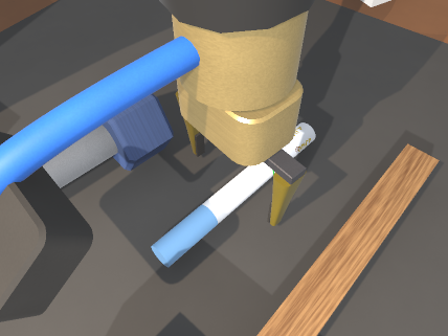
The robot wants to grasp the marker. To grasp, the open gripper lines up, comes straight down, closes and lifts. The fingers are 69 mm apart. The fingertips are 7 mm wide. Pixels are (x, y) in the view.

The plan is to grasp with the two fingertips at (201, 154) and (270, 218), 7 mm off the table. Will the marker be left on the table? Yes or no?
No
